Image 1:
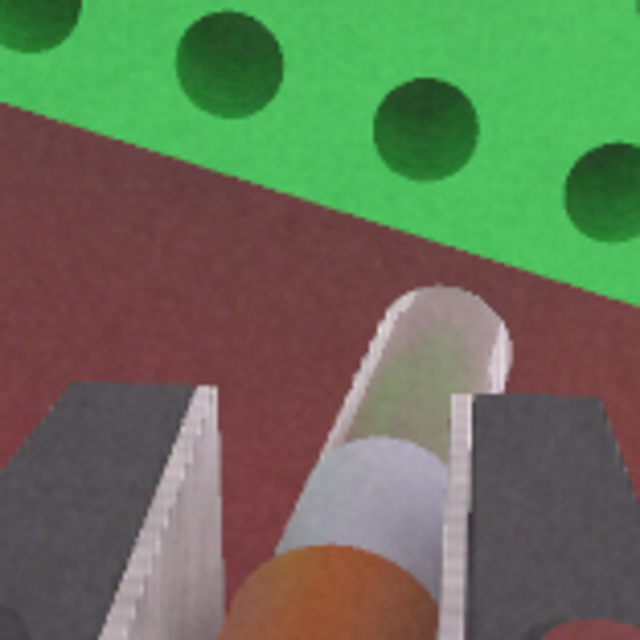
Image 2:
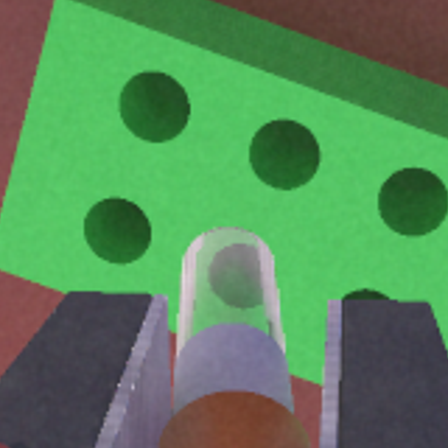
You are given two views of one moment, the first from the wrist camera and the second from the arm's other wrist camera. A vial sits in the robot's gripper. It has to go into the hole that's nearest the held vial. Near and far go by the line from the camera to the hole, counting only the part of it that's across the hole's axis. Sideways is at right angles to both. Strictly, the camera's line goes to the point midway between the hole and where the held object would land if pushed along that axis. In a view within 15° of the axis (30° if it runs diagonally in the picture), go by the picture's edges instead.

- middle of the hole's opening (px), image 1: (426, 130)
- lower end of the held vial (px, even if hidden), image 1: (444, 346)
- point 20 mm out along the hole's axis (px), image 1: (432, 192)
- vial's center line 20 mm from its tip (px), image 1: (404, 458)
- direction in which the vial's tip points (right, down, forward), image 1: [0.14, -0.43, 0.89]
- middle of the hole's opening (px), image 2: (284, 155)
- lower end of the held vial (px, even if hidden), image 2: (228, 268)
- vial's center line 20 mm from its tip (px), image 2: (230, 340)
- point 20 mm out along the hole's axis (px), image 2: (267, 191)
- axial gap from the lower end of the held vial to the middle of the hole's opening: 54 mm
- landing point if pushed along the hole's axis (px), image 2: (285, 149)
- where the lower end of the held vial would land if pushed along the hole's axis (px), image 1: (424, 139)

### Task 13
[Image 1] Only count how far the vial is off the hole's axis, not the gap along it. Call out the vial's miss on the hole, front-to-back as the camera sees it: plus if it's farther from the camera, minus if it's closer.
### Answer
+1 mm

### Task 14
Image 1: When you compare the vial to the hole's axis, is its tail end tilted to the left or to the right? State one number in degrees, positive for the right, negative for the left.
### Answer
-9.3

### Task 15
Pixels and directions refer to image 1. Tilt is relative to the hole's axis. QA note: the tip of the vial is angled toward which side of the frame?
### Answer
Right

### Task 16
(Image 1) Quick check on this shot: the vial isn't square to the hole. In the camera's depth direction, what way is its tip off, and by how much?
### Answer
Away from the camera, 1.8°
